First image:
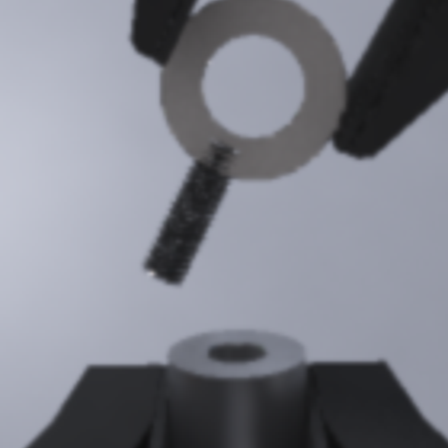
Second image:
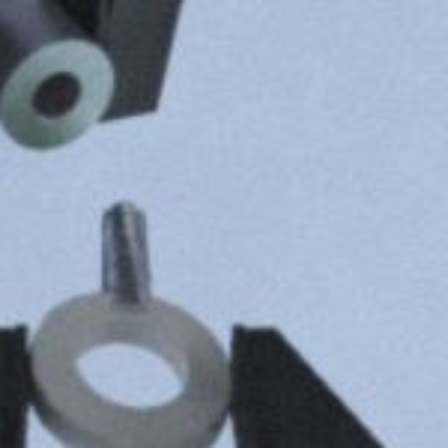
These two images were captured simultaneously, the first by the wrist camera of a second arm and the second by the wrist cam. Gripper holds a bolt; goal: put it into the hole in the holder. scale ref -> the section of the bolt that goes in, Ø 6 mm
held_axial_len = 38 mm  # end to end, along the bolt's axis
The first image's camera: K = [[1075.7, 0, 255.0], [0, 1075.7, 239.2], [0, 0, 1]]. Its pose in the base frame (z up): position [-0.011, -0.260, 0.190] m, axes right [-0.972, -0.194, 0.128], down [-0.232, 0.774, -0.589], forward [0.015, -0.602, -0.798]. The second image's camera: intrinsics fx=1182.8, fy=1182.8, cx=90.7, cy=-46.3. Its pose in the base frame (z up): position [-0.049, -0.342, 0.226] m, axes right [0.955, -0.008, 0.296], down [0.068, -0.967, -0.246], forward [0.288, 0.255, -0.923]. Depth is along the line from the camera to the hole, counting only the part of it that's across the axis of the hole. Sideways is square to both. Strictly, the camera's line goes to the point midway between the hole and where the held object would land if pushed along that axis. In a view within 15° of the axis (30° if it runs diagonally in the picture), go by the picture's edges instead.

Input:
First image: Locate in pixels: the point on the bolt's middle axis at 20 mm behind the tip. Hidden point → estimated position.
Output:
(230, 133)
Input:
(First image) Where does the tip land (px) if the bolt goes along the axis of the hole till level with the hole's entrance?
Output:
(162, 304)
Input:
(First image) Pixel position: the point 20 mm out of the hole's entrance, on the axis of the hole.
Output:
(234, 173)
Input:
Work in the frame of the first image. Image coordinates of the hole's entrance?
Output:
(236, 352)
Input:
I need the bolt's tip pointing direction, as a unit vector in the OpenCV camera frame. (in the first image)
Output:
[-0.44, 0.88, 0.18]
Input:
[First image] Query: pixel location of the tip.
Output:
(161, 275)
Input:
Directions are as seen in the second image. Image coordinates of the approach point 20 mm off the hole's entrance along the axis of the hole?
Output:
(137, 190)
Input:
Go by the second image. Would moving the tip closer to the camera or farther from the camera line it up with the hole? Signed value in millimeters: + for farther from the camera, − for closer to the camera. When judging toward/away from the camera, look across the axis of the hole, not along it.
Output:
-20
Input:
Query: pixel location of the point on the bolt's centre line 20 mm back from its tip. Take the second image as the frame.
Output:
(128, 332)
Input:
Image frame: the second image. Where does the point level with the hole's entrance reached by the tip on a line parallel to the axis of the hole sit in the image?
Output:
(110, 202)
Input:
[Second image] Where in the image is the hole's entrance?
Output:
(57, 96)
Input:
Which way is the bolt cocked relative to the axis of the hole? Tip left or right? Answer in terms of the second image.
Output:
Right
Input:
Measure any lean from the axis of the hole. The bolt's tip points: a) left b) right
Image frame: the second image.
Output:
b
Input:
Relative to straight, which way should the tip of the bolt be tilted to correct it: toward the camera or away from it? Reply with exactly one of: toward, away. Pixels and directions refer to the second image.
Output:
toward
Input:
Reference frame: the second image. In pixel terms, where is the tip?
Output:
(123, 219)
